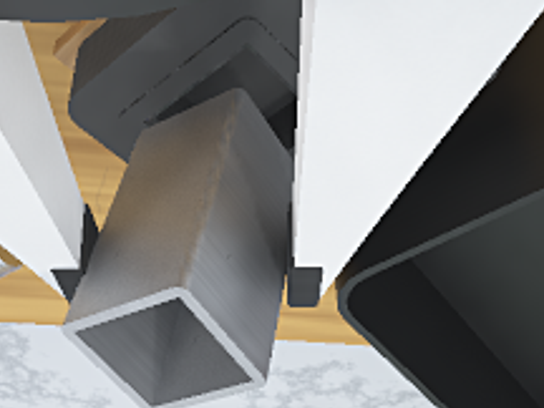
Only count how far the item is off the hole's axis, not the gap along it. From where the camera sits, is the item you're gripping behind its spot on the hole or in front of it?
In front

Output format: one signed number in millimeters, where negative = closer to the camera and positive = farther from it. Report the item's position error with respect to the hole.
-1.5

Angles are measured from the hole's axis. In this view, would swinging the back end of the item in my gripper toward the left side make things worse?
Yes

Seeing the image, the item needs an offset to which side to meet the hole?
The right

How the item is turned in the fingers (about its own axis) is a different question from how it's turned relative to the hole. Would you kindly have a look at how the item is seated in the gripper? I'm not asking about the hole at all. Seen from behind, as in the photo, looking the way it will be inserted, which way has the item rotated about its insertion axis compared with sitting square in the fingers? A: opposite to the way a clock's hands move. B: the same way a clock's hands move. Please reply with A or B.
A

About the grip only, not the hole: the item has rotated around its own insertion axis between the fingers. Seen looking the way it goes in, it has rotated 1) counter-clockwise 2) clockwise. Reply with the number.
1

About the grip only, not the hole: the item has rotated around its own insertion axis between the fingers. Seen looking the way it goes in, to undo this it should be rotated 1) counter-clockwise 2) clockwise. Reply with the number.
2

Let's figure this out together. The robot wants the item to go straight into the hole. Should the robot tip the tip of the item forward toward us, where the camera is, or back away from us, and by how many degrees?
Forward toward us, 4 degrees.

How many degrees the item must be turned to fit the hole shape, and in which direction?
9° counterclockwise

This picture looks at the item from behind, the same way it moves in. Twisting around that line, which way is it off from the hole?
Clockwise.

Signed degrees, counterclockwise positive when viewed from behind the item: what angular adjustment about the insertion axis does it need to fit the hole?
+9
